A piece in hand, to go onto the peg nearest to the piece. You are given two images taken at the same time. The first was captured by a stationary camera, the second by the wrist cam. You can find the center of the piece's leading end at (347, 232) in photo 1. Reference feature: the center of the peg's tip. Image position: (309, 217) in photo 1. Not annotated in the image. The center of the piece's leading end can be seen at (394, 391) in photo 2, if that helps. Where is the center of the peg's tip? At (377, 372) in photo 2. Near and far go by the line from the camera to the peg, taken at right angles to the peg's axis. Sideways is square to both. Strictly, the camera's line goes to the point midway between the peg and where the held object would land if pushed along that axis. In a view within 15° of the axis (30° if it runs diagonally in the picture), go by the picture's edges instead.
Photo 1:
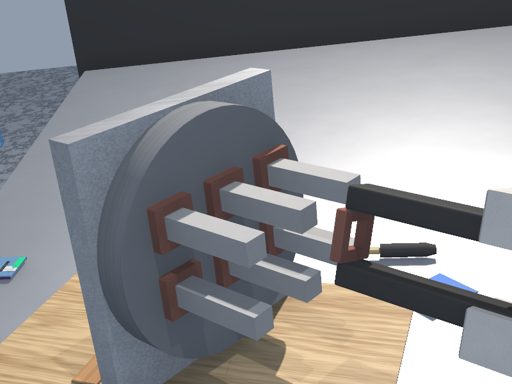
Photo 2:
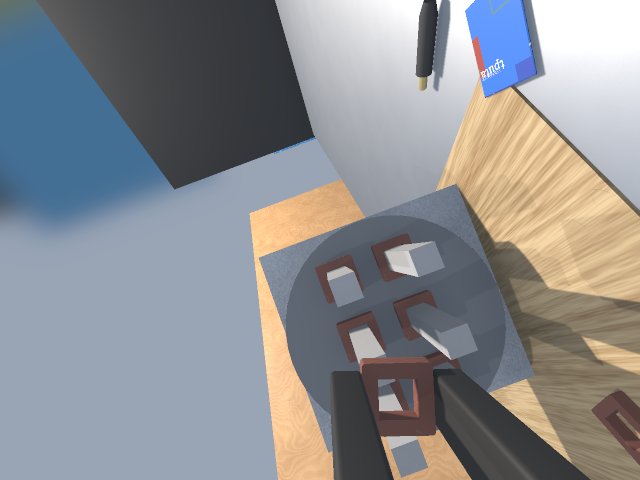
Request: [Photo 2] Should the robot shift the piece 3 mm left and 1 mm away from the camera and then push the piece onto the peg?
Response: Not yet. Roll the piece 19 degrees counterclockwise, as seen from its back end. Then make that move, and slide it straight on.
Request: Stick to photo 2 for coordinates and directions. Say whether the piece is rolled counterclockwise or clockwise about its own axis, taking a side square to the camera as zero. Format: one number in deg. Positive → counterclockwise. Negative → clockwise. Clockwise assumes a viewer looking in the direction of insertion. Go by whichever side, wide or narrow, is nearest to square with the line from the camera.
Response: -26
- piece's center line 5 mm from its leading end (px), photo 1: (356, 234)
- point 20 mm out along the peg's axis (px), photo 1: (342, 226)
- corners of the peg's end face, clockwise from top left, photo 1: (300, 210), (316, 201), (317, 224), (302, 234)
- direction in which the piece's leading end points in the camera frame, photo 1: [-0.75, -0.19, 0.63]
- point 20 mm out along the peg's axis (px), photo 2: (386, 393)
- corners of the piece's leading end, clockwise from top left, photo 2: (359, 357), (426, 356), (429, 425), (362, 426)
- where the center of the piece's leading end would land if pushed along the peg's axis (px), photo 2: (382, 368)
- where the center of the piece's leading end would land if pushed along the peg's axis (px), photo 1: (310, 222)
